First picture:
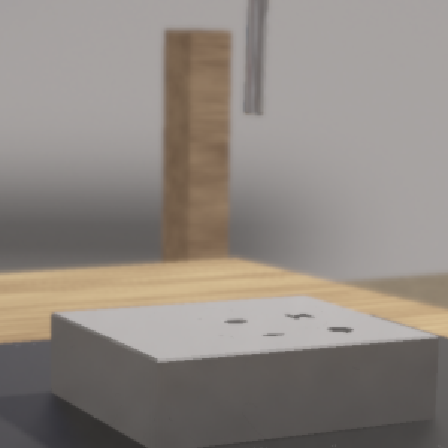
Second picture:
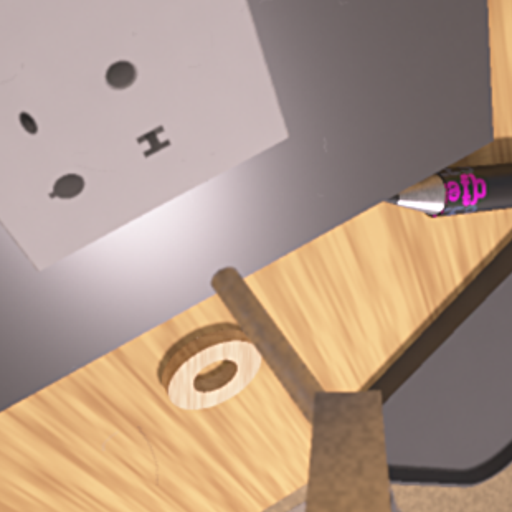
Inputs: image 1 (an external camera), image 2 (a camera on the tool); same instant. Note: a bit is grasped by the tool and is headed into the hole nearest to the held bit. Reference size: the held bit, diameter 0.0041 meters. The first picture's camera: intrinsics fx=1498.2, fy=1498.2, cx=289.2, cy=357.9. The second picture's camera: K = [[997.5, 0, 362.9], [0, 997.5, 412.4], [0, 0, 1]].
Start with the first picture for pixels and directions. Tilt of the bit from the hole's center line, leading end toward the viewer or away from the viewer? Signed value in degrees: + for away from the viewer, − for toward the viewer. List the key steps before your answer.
If it were straight, the bit would be seen about 87° from end-on
It's seen about 93° from end-on
Its rear end leans 93 - 87 = 6° away from the viewer, so its leading end points toward the viewer
=> -6
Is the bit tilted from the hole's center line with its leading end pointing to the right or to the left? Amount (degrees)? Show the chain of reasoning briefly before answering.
Leading end at (253, 114)
20 mm back along its center line: (258, 7)
If it were straight, that would be at (256, 7)
The difference has a component of 2.1 px to the right
At about 5.31 px/mm, that's 2.1 / 5.31 = 0.4 mm
Its rear end leans asin(0.4 / 20) = 1° that way, so its leading end points to the left
=> 1° left
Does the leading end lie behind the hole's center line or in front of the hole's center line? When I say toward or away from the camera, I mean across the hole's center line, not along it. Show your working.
The first picture: leading end at (253, 114), hole at (234, 320)
The second picture: leading end at (222, 275), hole at (121, 75)
Let g be the gap along the axis, d the offset away from the first picture's camera, and s the offset to the right in the first picture
s ≈ 2.9 mm
In the first picture it looks 39.3 mm out along the axis: 0.98 g + 0.18 d = 39.3
In the second picture it looks -2.7 mm across the axis (right is positive): 0.84 d - 0.55 s = -2.7
Solving: g = 40.3 mm, d = -1.3 mm
=> in front
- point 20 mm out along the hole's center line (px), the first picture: (236, 219)
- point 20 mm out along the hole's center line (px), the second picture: (174, 160)
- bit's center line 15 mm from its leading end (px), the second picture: (280, 356)
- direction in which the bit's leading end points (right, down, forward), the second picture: [-0.55, -0.74, 0.38]
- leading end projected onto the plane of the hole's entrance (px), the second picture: (110, 92)
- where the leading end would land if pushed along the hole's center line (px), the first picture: (249, 322)
